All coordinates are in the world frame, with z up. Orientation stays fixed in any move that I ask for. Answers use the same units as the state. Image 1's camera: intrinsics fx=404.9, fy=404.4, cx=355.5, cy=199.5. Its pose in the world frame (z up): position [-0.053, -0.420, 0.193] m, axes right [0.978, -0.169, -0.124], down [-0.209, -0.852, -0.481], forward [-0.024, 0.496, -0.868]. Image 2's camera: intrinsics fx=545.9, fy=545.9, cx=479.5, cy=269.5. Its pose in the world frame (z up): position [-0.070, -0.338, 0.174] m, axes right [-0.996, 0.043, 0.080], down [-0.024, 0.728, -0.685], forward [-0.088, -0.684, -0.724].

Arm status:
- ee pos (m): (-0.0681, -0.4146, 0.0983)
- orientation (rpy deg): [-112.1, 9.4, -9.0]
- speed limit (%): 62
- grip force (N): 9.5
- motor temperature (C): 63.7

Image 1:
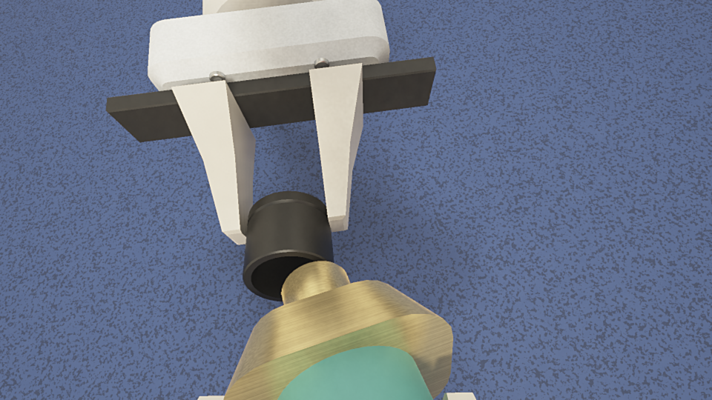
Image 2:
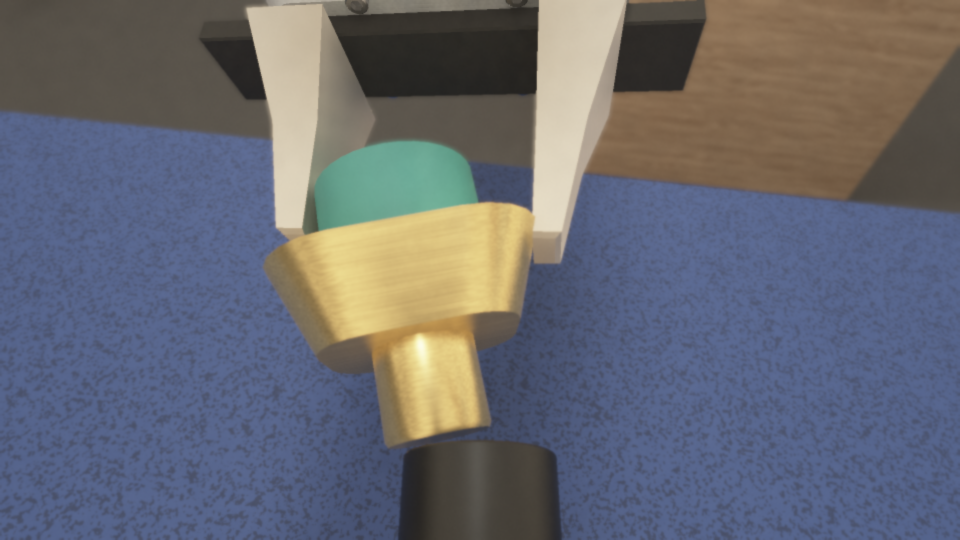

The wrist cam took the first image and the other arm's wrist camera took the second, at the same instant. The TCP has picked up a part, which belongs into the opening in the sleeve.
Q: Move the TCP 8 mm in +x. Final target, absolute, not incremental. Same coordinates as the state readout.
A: (-0.0601, -0.4146, 0.0983)
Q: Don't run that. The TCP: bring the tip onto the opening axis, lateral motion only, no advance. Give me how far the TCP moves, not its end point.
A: (-0.0070, 0.0003, 0.0007)
